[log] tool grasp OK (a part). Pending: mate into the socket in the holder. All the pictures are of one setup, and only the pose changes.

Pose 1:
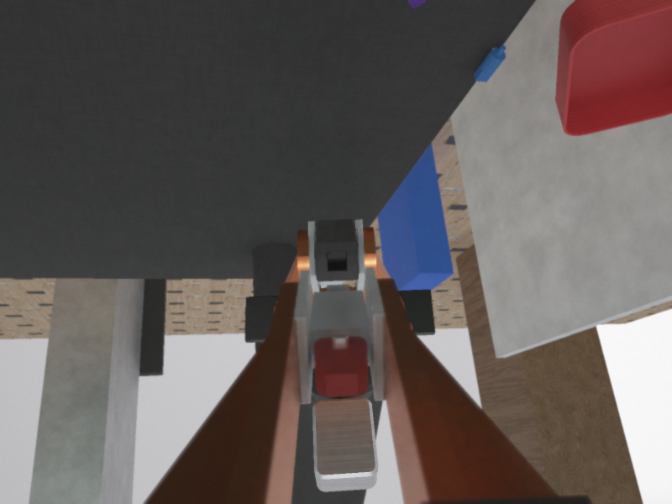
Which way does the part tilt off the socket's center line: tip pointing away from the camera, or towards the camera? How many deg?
0°
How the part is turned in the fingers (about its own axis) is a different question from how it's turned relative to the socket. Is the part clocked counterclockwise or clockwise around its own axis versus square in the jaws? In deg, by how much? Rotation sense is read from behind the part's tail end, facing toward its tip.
0°
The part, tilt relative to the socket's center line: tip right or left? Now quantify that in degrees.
0°
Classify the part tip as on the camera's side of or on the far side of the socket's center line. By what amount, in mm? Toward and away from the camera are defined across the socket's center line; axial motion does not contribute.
0.0 mm
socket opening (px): (336, 261)

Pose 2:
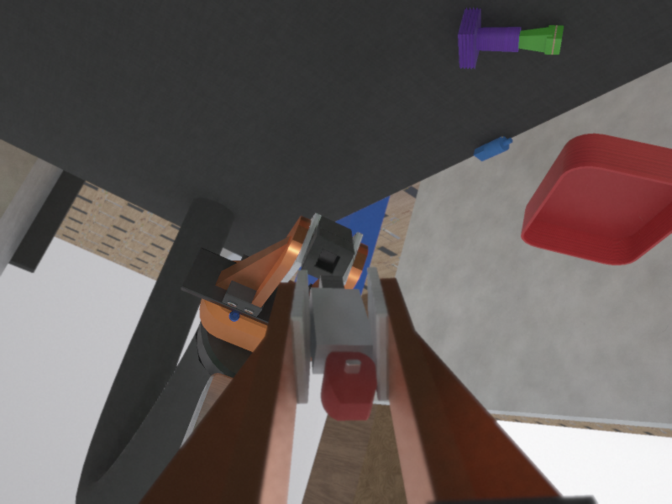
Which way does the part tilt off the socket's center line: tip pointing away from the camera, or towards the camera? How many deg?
towards, 14°
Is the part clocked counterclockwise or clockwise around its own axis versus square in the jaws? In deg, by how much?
clockwise, 10°
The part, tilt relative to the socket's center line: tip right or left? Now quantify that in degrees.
left, 6°
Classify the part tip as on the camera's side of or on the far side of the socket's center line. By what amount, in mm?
camera's side, 3.9 mm
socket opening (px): (327, 261)

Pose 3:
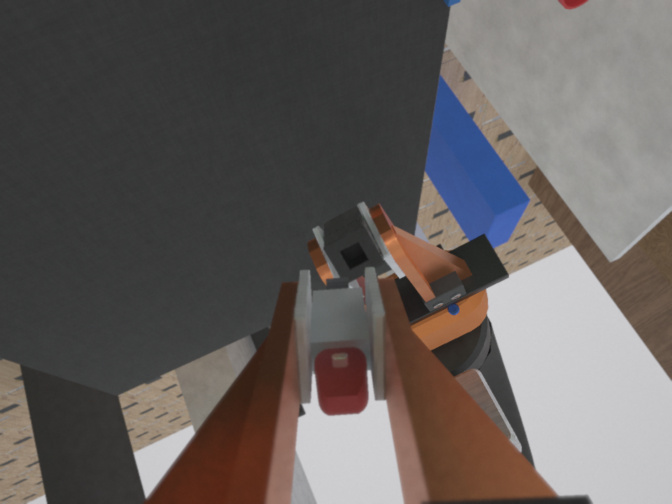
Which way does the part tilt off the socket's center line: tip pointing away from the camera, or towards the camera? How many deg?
towards, 10°
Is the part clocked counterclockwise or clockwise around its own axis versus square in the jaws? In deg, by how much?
counterclockwise, 2°
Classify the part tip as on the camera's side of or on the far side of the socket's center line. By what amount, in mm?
far side, 3.5 mm
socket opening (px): (354, 256)

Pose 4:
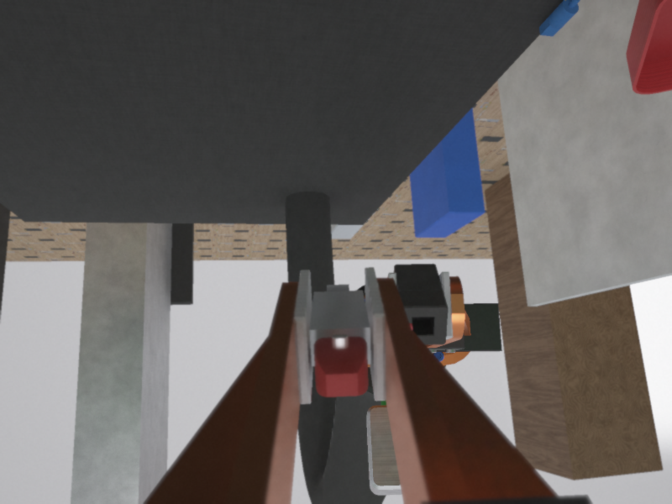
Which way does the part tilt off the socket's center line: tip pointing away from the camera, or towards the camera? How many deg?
away, 8°
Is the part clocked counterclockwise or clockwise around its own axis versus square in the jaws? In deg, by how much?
0°
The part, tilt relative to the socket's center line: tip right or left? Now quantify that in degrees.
left, 3°
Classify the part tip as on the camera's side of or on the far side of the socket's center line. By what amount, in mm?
camera's side, 14.4 mm
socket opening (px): (423, 326)
